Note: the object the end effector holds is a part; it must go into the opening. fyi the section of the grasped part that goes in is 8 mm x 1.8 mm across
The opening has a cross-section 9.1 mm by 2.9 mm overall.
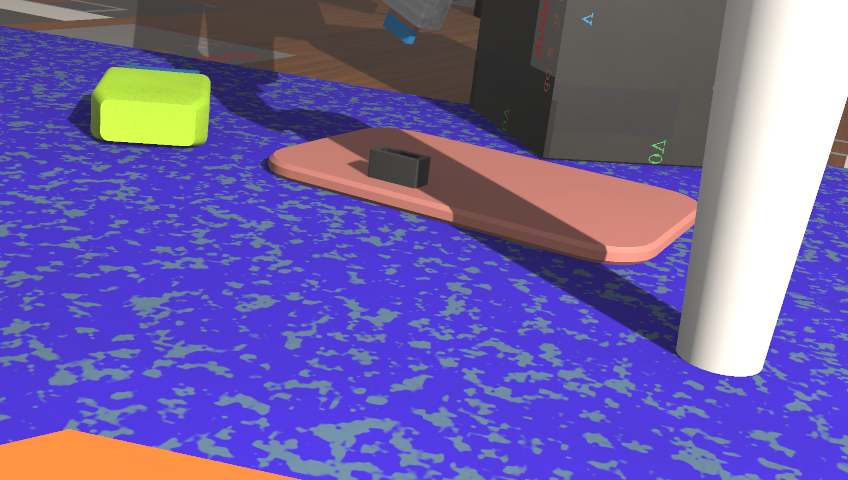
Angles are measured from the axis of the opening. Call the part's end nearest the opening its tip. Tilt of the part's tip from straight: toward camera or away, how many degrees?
Away, 9°
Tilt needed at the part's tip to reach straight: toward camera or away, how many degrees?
Toward, 9°
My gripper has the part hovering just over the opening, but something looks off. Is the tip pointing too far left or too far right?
Too far left.
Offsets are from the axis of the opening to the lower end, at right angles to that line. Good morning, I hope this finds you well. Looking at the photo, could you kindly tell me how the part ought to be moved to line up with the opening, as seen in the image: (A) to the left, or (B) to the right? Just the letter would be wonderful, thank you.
B
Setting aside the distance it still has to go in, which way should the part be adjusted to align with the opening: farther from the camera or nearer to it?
Farther
